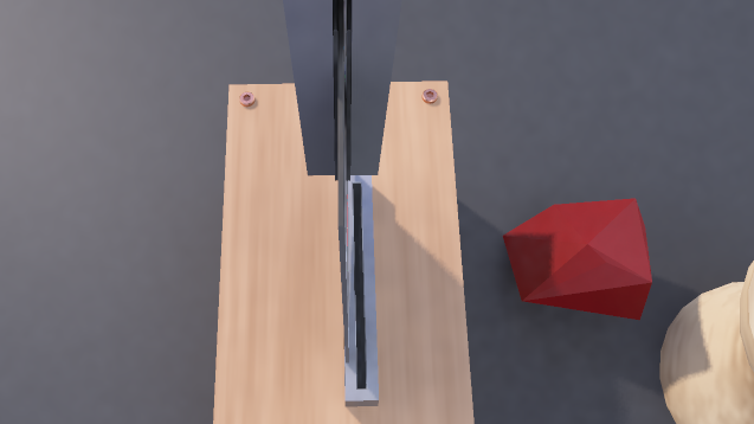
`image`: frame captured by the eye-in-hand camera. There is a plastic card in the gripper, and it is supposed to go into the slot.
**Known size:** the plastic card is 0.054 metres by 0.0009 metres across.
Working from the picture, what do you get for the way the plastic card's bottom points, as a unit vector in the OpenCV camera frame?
[0.03, 0.33, 0.94]
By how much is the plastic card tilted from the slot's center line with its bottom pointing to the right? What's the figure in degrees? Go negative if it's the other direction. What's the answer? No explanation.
1
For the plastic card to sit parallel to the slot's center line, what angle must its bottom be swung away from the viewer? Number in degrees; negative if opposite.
-2
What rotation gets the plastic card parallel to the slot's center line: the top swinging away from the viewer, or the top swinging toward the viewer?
Away
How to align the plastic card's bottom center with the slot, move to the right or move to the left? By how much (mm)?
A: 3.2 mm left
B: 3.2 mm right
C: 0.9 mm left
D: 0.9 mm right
B
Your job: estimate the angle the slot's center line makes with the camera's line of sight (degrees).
21°
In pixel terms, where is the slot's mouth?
(359, 280)
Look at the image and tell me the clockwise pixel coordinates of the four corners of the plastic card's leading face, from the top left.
(344, 166), (348, 166), (349, 357), (345, 357)
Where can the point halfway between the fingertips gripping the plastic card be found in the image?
(342, 148)
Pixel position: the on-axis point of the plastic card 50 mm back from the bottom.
(344, 167)
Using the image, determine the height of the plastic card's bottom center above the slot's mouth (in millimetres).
1.3 mm
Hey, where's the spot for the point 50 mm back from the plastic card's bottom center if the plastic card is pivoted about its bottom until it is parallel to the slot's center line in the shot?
(347, 157)
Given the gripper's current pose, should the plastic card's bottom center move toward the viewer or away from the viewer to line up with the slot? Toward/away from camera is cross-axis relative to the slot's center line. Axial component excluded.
Toward
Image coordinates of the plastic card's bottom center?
(347, 257)
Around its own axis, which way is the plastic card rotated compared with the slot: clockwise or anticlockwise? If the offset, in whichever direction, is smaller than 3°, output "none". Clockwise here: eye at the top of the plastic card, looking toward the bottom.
none
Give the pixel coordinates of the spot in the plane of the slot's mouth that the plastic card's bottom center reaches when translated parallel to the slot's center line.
(347, 259)
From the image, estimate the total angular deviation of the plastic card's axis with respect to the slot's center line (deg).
3°
